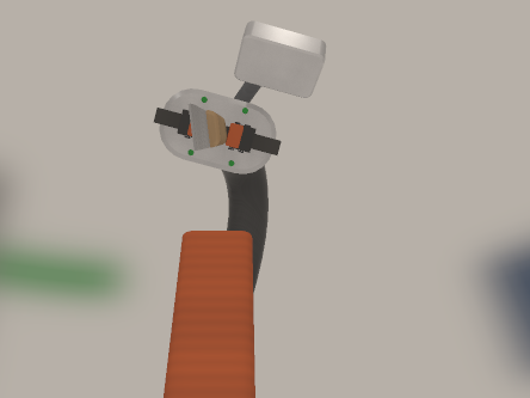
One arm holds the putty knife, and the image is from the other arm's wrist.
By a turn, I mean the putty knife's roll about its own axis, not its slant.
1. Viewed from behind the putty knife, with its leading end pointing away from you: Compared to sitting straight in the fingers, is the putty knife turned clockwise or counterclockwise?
clockwise
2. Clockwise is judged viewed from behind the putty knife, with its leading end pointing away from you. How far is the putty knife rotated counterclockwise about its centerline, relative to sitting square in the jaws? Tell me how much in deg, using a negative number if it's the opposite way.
-22
